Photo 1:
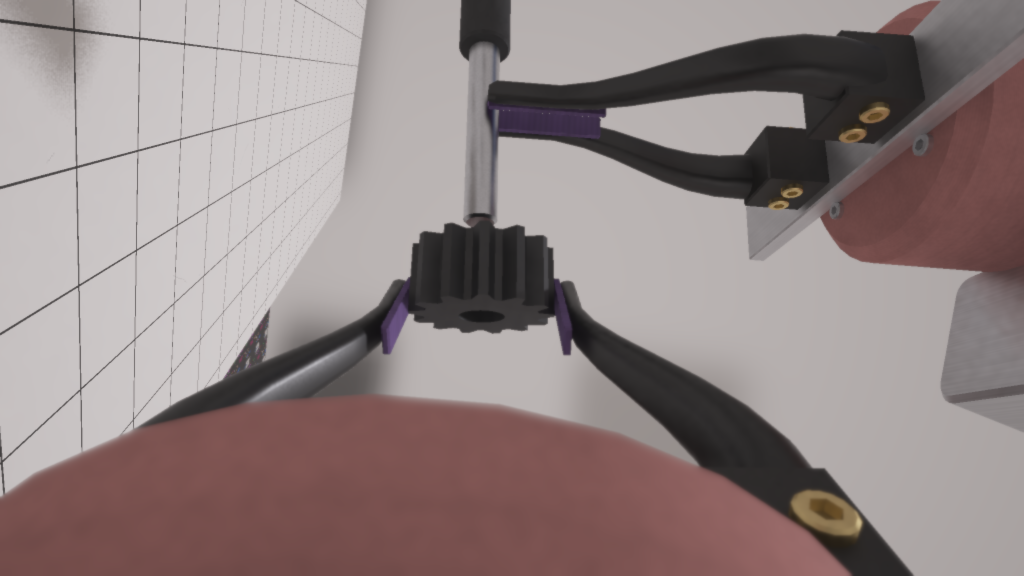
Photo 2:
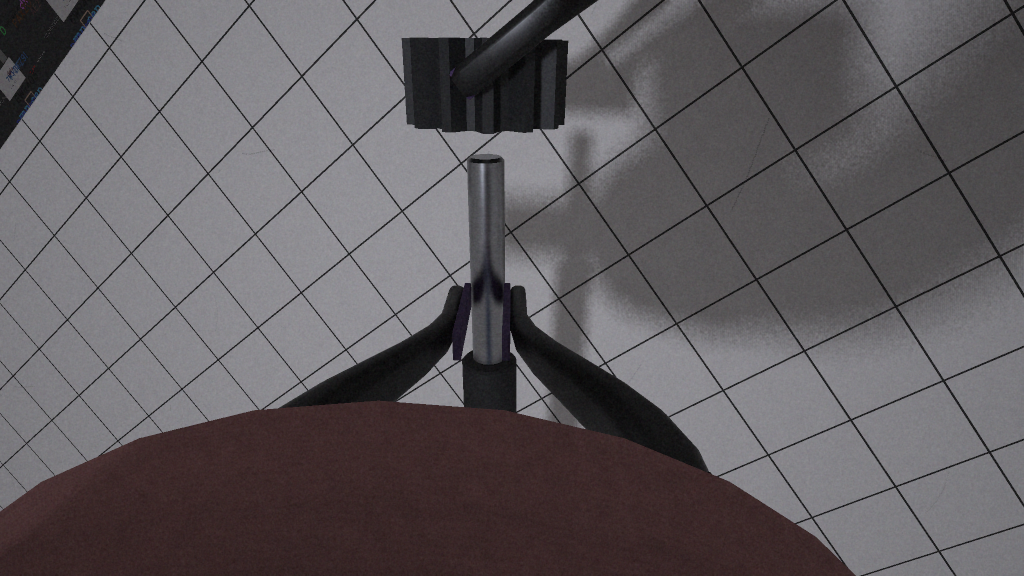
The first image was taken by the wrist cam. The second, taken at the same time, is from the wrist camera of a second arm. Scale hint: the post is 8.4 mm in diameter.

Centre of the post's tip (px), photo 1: (480, 222)
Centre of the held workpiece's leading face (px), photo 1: (483, 250)
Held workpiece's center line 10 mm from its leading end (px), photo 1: (482, 289)
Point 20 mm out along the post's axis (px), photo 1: (478, 301)
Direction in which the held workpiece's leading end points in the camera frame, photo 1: [0.01, -0.95, 0.32]
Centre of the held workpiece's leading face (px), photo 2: (486, 123)
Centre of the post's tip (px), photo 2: (485, 156)
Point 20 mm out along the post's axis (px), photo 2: (483, 59)
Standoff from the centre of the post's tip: 7.3 mm
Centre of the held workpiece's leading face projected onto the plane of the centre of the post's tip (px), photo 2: (486, 157)
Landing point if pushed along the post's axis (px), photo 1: (483, 222)
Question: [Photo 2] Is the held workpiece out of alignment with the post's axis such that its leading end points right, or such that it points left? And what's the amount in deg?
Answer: Left, 1°
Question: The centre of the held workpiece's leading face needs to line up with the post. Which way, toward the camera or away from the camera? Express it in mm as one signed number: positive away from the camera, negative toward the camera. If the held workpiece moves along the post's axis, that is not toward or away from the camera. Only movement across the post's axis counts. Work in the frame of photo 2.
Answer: +0.9
